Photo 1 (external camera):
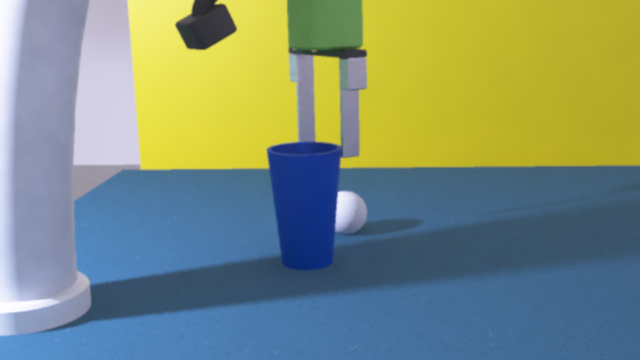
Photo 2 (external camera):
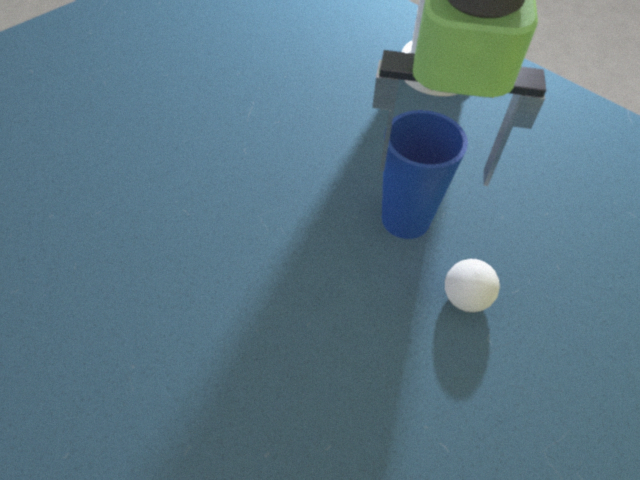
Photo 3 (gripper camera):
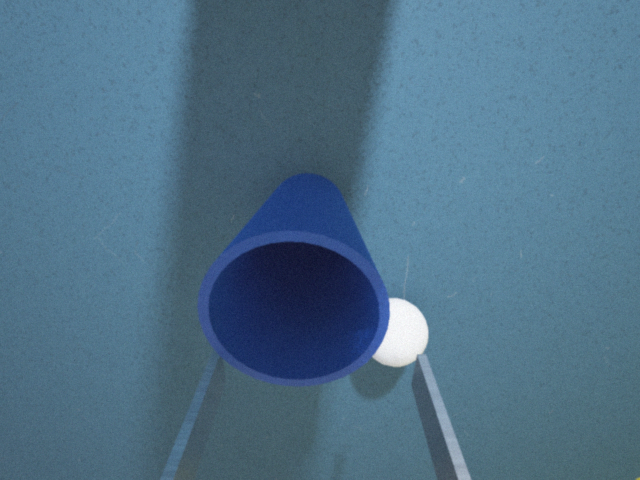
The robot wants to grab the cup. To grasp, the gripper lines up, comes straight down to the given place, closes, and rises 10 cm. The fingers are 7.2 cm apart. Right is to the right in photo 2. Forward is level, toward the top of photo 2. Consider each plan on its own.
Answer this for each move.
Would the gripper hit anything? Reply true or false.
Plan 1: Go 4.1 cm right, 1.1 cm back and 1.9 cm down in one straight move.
true
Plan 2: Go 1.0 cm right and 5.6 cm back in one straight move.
false
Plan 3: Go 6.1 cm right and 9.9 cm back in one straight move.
false
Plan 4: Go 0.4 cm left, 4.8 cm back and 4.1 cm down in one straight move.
false
